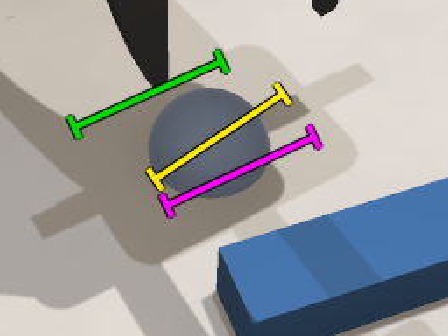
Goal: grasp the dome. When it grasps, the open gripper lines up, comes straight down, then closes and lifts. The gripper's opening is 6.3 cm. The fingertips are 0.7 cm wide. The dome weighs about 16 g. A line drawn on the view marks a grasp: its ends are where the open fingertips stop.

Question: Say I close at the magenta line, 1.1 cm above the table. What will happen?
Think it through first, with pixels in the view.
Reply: Open fingertips: (166, 205) and (313, 136)
Way in: clear.
The fingers overlap it by 0.3 cm from their tips.
They meet a corner or a slope.
That's too steep for friction to hold.
Answer: It slips out as the fingers close.
